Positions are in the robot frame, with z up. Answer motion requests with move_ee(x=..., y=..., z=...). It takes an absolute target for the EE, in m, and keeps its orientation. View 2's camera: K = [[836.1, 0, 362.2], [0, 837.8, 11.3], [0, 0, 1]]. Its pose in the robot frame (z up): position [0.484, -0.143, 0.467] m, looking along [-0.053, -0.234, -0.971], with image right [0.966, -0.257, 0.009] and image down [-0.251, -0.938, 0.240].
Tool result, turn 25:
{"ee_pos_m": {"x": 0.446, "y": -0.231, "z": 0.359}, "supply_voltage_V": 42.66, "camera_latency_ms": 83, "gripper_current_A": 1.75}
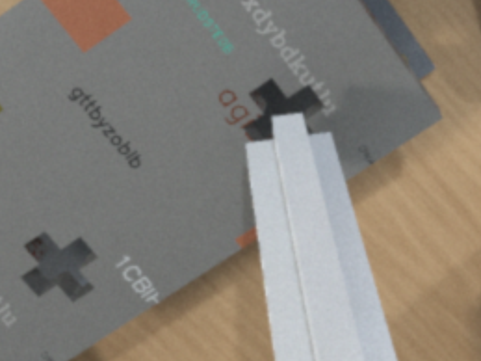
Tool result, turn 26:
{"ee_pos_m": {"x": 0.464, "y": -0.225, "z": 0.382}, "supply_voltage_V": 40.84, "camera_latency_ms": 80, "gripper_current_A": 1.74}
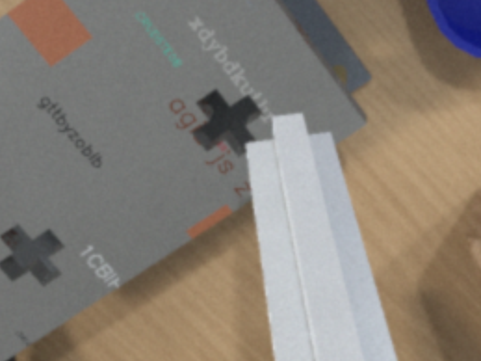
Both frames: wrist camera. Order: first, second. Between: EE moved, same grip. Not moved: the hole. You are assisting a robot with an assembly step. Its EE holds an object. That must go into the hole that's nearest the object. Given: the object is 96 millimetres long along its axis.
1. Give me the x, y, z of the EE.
{"x": 0.464, "y": -0.225, "z": 0.382}
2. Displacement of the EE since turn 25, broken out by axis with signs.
{"x": 0.018, "y": 0.006, "z": 0.023}
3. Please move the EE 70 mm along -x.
move_ee(x=0.394, y=-0.225, z=0.382)
